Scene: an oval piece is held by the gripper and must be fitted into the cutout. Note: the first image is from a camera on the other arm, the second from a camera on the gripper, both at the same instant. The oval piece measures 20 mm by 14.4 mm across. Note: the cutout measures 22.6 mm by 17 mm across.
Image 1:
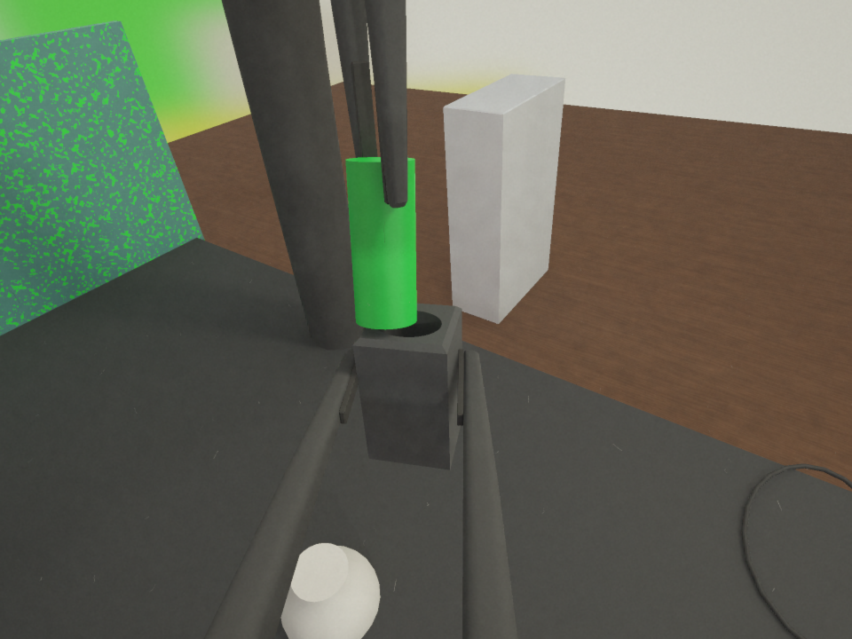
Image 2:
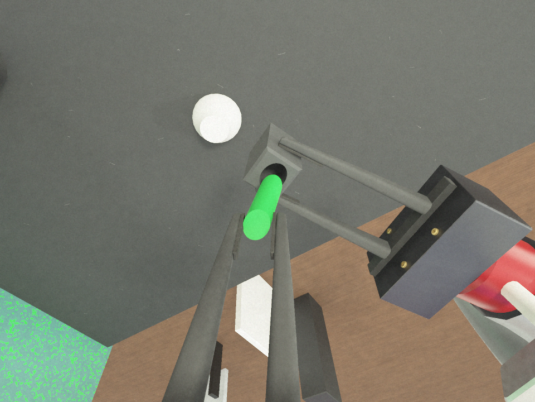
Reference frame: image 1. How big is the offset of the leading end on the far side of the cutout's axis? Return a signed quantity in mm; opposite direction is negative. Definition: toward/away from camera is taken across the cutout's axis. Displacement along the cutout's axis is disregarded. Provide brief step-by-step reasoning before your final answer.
Image 1: leading end at (386, 320), cutout at (408, 323)
Image 2: leading end at (270, 187), cutout at (273, 177)
Let g be the gap along the axis, d the offset away from image 1's camera, and s the offset to the right in image 1
s ≈ -7.1 mm
In image 1 it looks 1.4 mm out along the axis: 0.85 g + 0.52 d + 0.01 s = 1.4
In image 2 it looks -0.8 mm across the axis (right is positive): -0.98 d + 0.21 s = -0.8
Solving: g = 2.2 mm, d = -0.7 mm
=> -0.7
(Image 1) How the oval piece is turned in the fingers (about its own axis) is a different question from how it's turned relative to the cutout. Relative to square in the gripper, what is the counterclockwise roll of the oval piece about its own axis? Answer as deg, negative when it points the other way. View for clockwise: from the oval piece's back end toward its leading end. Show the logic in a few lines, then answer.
Across its leading end, its midline runs from (356, 320) to (416, 319)
Square in the fingers, that would run from (357, 325) to (413, 315)
So it's rolled about 23° clockwise
=> -23
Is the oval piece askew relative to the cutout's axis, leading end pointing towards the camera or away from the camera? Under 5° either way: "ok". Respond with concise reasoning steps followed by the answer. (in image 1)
If it were straight, the oval piece would be seen about 59° from end-on
It's seen about 67° from end-on
Its back end leans 67 - 59 = 8° away from the camera, so its leading end points towards the camera
=> towards
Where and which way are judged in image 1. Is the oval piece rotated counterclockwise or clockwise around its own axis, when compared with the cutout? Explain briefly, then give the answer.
Across its leading end, its midline runs from (356, 320) to (416, 319)
Matched to the cutout, that would run from (357, 317) to (415, 322)
So it's rolled about 14° counterclockwise
=> counterclockwise
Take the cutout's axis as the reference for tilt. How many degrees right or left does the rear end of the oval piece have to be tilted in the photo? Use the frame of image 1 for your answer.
3° left.
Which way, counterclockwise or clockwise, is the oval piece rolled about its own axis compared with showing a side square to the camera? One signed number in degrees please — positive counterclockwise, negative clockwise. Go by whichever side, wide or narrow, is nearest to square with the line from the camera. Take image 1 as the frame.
-4
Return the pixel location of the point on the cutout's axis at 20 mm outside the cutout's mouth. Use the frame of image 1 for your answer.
(404, 268)
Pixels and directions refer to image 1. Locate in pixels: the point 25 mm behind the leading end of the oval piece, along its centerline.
(383, 246)
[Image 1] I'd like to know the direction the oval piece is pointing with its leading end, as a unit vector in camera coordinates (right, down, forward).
[0.00, 0.92, 0.40]
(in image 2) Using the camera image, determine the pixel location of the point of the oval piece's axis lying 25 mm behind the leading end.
(264, 204)
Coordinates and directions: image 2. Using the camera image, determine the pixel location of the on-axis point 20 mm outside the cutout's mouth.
(271, 191)
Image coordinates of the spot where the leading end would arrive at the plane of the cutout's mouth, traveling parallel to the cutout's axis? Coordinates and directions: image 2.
(271, 186)
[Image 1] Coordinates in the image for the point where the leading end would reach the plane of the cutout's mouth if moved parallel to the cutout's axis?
(386, 325)
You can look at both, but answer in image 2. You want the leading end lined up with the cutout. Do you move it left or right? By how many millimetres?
0.8 mm right
